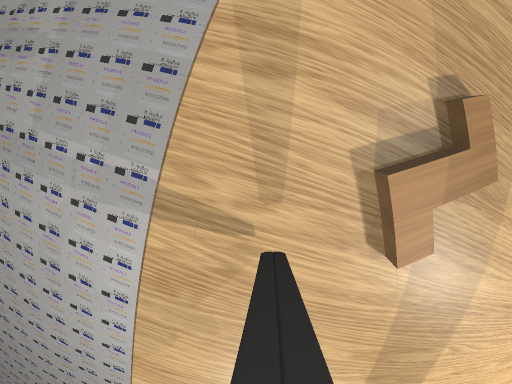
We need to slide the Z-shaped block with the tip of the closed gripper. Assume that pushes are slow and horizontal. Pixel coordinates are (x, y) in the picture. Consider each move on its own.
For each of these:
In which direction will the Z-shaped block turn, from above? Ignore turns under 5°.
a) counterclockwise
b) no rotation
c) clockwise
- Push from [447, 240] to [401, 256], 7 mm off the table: c
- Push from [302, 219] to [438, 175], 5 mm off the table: b
